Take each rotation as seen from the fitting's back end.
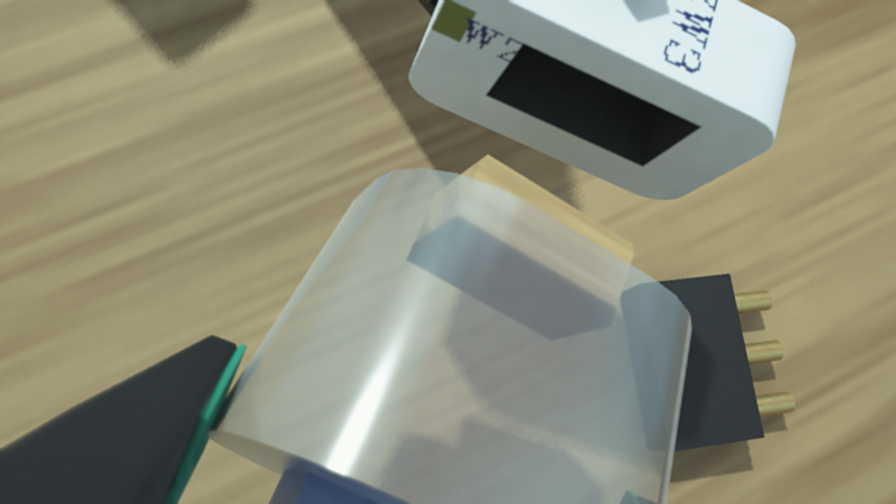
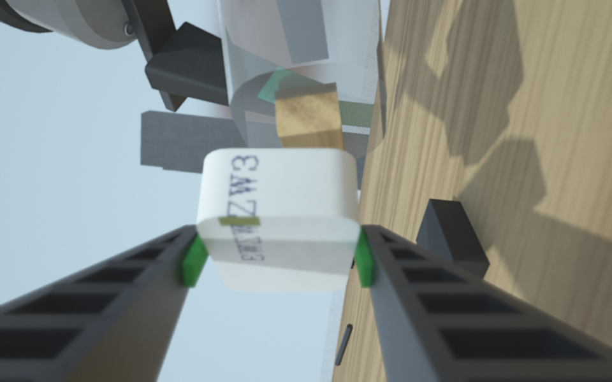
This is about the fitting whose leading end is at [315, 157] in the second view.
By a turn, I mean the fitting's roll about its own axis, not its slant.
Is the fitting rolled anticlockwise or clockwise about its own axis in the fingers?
Clockwise
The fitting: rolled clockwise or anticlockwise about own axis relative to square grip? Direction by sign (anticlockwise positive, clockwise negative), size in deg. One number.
-8.3
